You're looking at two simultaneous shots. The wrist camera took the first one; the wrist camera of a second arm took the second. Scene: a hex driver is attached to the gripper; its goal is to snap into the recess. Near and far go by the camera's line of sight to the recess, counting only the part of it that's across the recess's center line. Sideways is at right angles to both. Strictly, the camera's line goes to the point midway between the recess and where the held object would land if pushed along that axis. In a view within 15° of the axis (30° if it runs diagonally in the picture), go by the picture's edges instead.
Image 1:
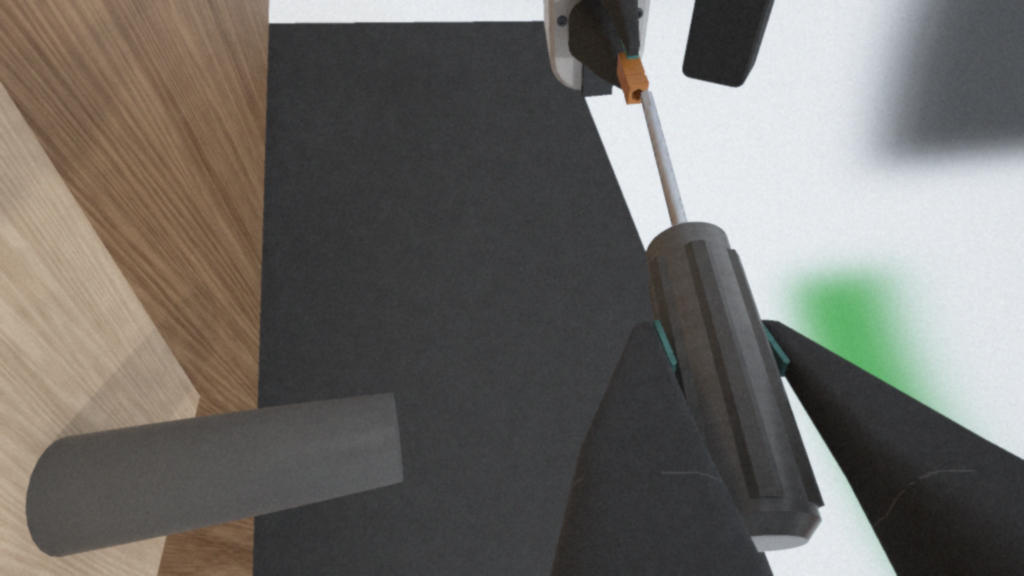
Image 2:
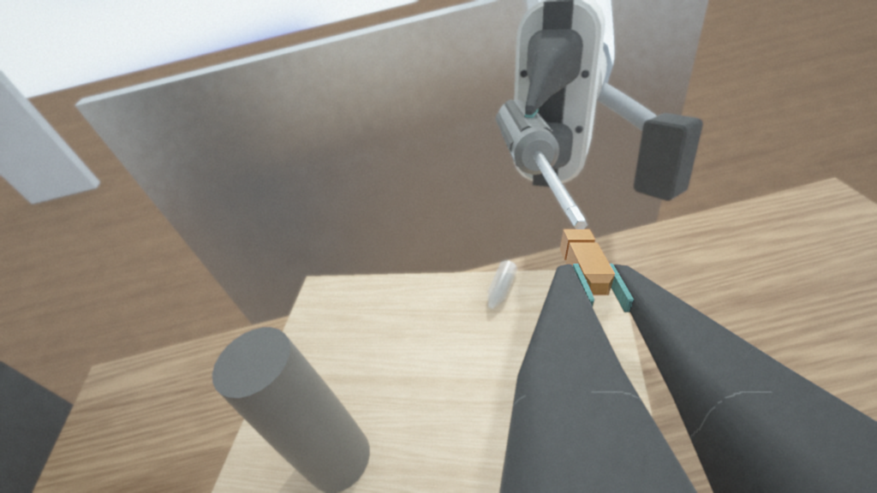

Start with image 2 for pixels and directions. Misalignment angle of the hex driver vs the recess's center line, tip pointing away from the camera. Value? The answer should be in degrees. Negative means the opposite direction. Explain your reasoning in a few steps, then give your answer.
Tip at (580, 225)
50 mm back along its center line: (546, 169)
If it were straight, that would be at (547, 163)
The difference has a component of 4.4 px farther from the camera
At about 2.19 px/mm, that's 4.4 / 2.19 = 2.0 mm
Its back end leans asin(2.0 / 50) = 2° that way, so its tip points closer to the camera
Answer: -2
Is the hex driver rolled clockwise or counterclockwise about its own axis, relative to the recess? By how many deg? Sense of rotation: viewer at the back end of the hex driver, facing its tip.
clockwise, 3°
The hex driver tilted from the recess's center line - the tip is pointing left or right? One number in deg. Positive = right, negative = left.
1
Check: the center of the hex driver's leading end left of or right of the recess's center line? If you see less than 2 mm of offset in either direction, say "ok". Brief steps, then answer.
Tip at (580, 225), recess at (574, 238)
Gap along the axis ≈ 5.7 mm
Pushed straight in, it lands at (586, 235)
Its miss has a component of 12.4 px right
Scale that way ≈ 3.48 px/mm
Offset = 12.4 / 3.48 = 3.6 mm
Answer: right
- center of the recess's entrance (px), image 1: (637, 94)
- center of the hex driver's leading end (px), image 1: (646, 94)
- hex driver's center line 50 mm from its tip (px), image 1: (672, 195)
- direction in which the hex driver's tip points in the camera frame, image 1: [0.02, -0.79, 0.61]
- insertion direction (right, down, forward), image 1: [-0.03, -0.79, 0.61]
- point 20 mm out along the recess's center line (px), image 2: (558, 207)
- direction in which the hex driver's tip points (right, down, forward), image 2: [0.00, 0.51, -0.86]
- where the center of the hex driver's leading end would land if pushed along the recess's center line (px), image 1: (642, 85)
